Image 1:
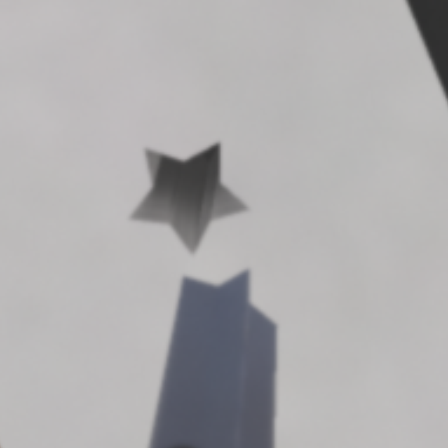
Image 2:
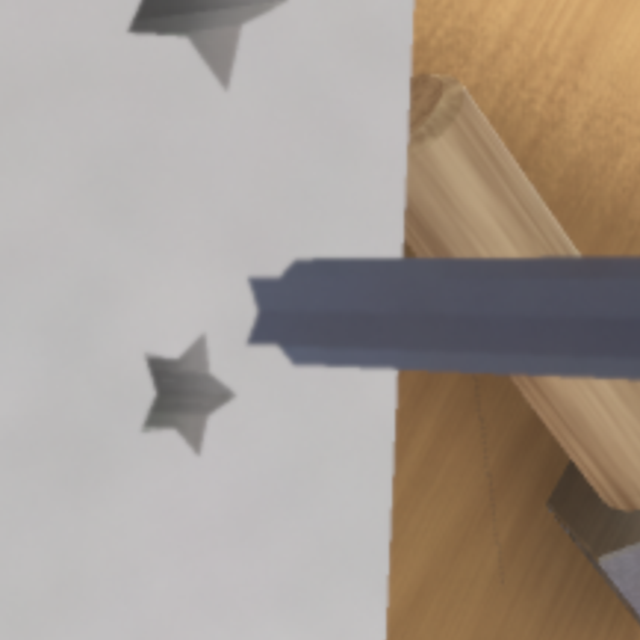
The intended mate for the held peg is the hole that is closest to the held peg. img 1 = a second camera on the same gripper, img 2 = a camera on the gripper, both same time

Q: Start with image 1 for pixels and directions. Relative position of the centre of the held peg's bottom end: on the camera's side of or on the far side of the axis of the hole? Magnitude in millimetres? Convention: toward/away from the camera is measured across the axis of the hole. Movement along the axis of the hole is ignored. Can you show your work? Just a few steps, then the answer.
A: Image 1: tip at (222, 312), hole at (187, 195)
Image 2: tip at (277, 311), hole at (185, 393)
Let g be the gap along the axis, d the offset away from image 1's camera, and s the offset to the right in image 1
s ≈ 4.3 mm
In image 1 it looks 8.5 mm out along the axis: 0.29 g + 0.95 d - 0.05 s = 8.5
In image 2 it looks 6.7 mm out along the axis: 0.62 g + 0.39 d - 0.68 s = 6.7
Solving: g = 12.1 mm, d = 5.5 mm
Answer: 5.5 mm to the far side

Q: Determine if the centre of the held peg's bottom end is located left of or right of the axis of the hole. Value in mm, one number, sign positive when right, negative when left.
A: 4.3

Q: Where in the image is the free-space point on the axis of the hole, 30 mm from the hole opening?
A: (160, 323)

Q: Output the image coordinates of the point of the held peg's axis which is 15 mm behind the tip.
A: (213, 390)

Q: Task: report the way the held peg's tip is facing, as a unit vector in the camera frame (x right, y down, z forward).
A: [0.00, -0.19, 0.98]

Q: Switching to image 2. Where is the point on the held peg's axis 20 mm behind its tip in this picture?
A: (461, 315)

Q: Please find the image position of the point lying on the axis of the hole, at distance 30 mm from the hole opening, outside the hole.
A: (443, 409)

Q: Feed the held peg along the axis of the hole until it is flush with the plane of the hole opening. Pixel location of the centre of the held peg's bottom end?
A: (182, 309)

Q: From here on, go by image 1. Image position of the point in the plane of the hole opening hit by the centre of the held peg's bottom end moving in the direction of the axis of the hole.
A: (227, 263)

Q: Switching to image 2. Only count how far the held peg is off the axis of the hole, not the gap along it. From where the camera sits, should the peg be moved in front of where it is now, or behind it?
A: behind

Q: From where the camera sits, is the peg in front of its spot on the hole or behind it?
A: in front

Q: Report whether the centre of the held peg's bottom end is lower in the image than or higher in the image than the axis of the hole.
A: higher
